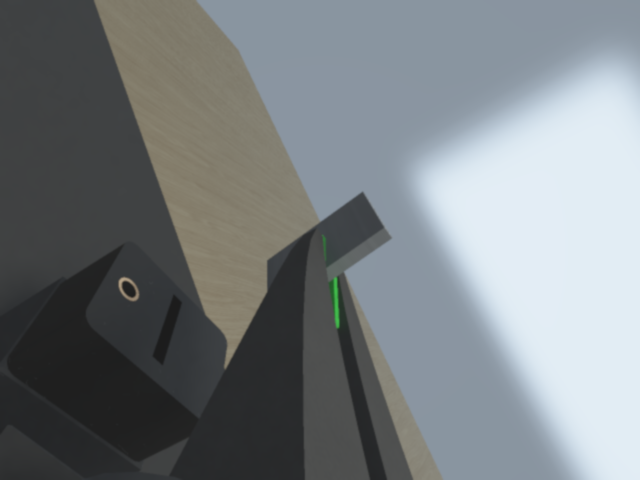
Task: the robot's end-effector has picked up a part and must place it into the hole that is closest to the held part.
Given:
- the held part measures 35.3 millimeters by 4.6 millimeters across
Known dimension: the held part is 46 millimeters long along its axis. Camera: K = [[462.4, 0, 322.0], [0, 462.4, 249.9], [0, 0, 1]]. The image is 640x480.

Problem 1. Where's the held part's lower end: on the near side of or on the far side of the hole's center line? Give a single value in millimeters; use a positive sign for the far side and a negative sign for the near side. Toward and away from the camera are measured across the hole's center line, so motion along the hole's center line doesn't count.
+0.6

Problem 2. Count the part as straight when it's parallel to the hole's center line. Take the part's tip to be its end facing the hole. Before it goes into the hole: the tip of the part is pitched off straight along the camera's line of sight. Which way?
Toward the lens

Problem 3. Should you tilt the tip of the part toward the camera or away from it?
away

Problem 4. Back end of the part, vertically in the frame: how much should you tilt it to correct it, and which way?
6°, down

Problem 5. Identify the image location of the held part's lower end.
(270, 286)

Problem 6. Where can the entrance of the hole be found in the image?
(168, 326)

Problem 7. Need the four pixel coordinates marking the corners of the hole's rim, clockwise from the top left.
(173, 293), (182, 302), (162, 365), (152, 356)

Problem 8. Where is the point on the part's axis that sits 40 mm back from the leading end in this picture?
(362, 222)

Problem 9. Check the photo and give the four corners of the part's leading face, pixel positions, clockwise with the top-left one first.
(266, 260), (274, 268), (275, 318), (266, 309)

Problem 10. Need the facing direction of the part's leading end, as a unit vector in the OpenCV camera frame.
[-0.80, 0.57, 0.17]

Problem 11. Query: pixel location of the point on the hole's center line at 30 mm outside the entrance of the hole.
(233, 290)

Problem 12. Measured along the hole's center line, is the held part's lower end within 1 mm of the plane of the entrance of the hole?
no

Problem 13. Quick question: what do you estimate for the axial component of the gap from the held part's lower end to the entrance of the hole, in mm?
42.8 mm

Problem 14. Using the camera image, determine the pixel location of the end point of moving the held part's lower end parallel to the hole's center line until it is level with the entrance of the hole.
(176, 339)

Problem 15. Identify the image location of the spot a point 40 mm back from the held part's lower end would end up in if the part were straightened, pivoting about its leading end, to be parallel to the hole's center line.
(368, 232)

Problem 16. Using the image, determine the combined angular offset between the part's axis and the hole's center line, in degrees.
6 deg
